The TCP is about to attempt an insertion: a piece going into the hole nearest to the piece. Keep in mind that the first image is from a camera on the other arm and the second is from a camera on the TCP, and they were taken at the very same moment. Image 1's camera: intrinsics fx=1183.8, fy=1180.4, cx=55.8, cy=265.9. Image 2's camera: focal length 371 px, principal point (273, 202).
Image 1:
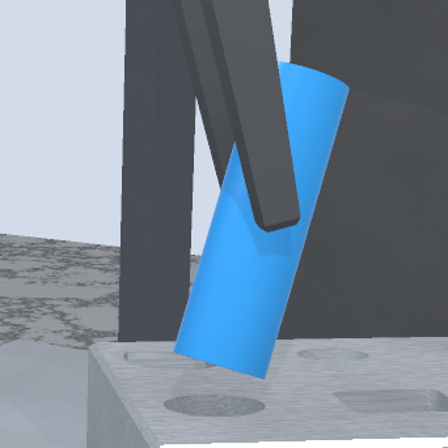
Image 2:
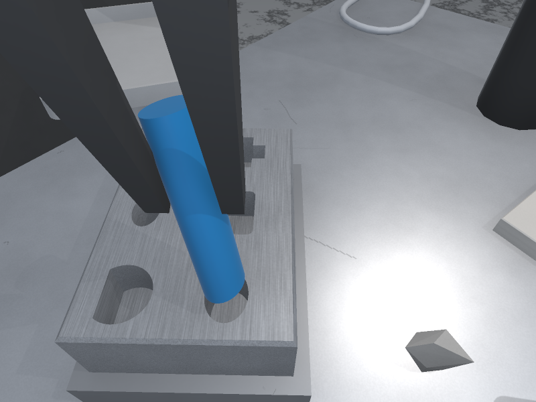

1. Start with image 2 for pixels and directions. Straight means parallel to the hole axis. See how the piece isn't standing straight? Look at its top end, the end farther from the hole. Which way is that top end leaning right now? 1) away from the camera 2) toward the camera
1
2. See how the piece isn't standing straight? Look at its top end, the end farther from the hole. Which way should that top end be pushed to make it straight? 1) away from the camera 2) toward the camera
2
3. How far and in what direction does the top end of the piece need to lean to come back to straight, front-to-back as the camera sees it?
19.7° toward the camera
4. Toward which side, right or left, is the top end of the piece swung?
left
